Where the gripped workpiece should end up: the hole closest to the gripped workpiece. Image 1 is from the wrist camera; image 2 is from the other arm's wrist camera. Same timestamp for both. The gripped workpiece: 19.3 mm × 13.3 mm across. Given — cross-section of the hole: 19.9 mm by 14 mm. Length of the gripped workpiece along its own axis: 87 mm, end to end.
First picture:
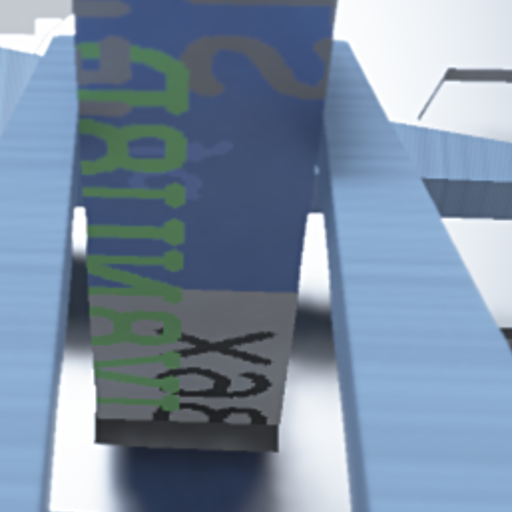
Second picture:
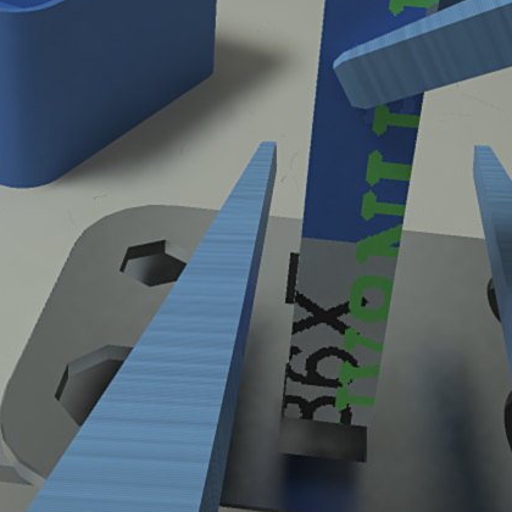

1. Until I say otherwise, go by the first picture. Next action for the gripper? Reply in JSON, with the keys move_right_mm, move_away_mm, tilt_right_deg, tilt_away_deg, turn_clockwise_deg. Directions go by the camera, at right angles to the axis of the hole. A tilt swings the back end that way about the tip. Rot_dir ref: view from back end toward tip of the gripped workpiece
{"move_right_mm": -0.1, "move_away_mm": 0.0, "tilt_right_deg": 0, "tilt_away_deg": 0, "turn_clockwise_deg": 0}
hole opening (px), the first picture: (186, 387)
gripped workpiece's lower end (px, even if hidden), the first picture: (188, 365)
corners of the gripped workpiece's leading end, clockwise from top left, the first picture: (107, 311), (270, 317), (272, 420), (103, 414)
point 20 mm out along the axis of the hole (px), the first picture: (189, 313)
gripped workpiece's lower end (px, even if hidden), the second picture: (327, 380)
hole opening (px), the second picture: (324, 410)
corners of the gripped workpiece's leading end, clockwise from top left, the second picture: (295, 339), (363, 347), (364, 426), (288, 417)
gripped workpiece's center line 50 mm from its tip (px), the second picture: (363, 104)
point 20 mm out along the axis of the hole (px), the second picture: (336, 314)
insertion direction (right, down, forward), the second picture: [-0.07, 0.89, 0.45]
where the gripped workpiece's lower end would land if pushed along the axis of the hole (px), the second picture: (324, 409)
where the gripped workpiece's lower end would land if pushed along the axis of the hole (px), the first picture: (187, 387)
